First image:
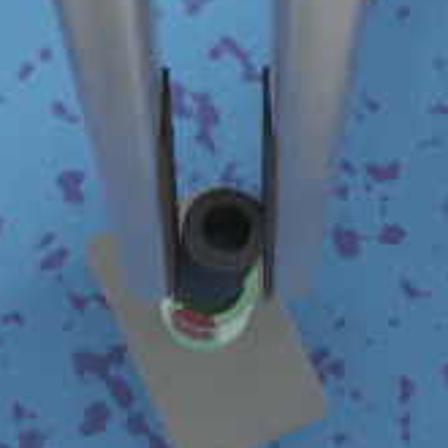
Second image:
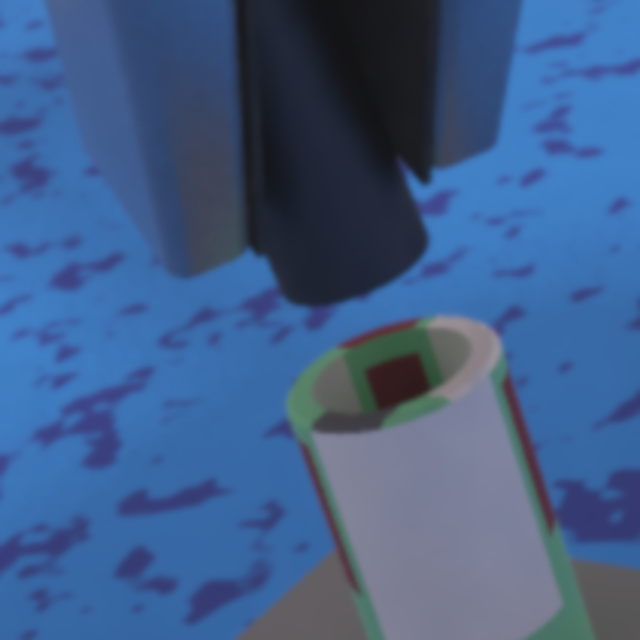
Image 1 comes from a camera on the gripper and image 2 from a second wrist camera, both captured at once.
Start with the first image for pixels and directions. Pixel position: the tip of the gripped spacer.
(209, 268)

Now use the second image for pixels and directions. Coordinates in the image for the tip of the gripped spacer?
(355, 264)

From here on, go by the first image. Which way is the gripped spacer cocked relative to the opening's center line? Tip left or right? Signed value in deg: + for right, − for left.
-4

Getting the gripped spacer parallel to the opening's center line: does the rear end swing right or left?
Left

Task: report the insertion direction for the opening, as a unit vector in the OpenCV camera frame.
[-0.05, 0.19, 0.98]

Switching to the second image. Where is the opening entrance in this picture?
(391, 369)

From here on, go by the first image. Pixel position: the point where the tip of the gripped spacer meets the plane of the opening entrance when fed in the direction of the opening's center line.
(208, 279)

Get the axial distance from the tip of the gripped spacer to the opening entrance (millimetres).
8.0

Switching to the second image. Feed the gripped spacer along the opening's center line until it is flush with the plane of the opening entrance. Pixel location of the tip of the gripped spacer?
(390, 369)

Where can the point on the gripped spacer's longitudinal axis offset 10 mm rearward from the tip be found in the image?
(300, 130)

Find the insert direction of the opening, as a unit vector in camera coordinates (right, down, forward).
[0.30, 0.89, 0.34]

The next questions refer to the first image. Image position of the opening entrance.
(208, 279)

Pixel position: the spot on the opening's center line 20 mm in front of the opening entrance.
(211, 249)

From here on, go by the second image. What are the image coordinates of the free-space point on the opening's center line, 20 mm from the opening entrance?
(299, 97)

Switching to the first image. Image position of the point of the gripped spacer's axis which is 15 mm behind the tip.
(219, 245)
